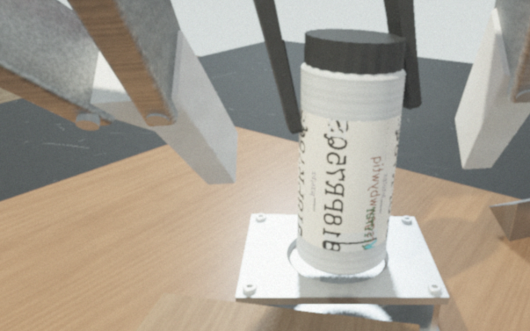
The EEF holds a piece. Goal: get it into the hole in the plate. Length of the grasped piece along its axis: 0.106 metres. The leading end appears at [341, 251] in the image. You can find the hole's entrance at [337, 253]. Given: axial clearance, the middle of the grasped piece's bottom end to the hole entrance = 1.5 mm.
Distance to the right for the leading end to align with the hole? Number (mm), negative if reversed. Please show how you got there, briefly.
Leading end at [341, 251], hole at [337, 253]
Gap along the axis ≈ 1.5 mm
Pushed straight in, it lands at [341, 254]
Its miss has a component of 3.1 px to the right
Scale that way ≈ 1.99 px/mm
Offset = 3.1 / 1.99 = 1.6 mm
Answer: -1.6
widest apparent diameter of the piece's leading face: 81 px
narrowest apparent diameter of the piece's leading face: 43 px
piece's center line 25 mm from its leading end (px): [344, 207]
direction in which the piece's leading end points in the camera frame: [-0.06, 0.92, 0.39]
